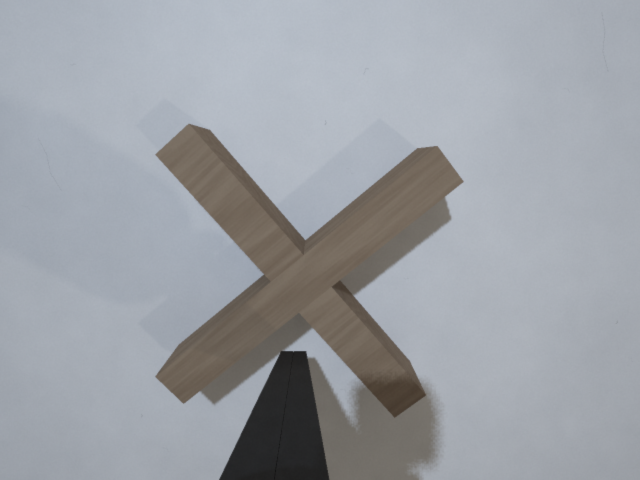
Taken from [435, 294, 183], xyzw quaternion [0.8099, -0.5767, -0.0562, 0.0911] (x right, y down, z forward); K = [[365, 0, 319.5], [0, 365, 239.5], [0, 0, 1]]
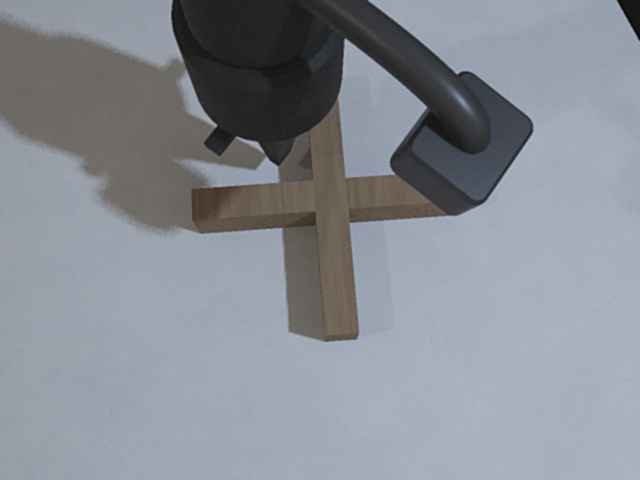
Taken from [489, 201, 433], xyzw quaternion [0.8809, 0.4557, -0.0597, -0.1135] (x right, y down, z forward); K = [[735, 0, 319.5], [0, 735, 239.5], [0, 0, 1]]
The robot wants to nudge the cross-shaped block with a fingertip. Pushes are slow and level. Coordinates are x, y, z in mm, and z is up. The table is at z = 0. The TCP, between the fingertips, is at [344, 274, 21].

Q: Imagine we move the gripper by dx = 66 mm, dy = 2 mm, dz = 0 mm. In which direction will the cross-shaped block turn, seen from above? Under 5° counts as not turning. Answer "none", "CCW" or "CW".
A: CCW
